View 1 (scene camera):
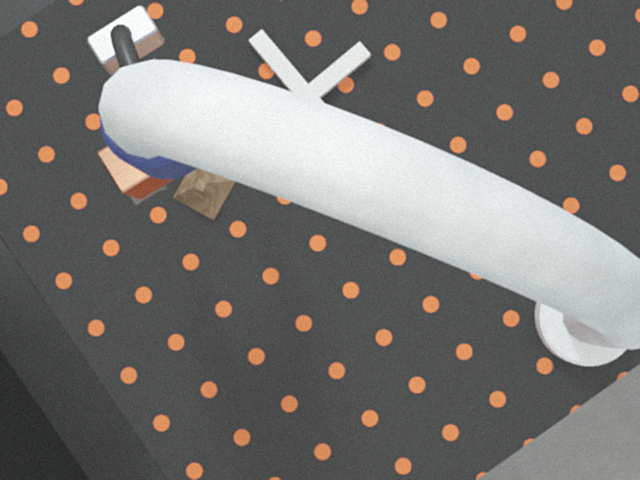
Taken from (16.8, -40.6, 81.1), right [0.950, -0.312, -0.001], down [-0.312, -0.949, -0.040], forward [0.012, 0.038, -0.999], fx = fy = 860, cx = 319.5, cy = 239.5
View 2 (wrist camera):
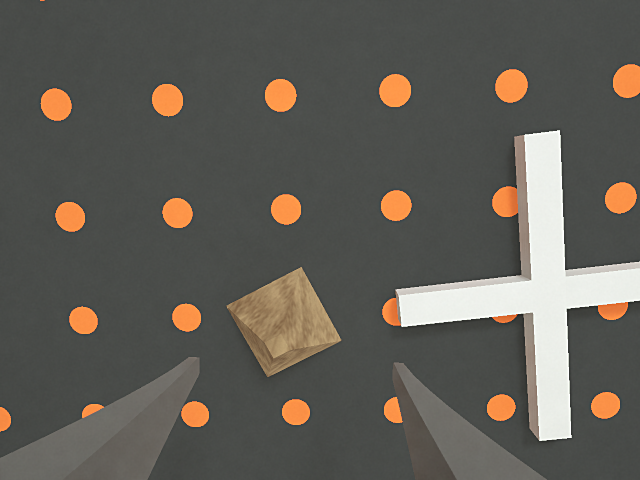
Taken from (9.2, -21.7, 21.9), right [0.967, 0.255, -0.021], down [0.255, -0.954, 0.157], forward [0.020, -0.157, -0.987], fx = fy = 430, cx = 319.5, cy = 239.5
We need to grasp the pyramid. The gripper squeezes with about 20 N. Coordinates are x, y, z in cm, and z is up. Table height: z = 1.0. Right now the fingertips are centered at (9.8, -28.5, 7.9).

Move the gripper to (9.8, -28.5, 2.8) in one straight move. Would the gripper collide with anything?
No
